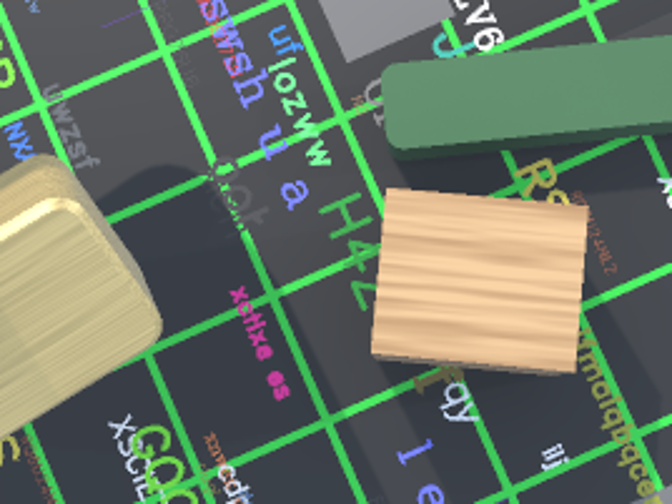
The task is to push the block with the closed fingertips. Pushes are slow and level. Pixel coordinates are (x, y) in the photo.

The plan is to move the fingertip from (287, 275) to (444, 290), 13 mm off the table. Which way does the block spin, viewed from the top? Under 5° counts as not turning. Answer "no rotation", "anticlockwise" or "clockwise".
no rotation
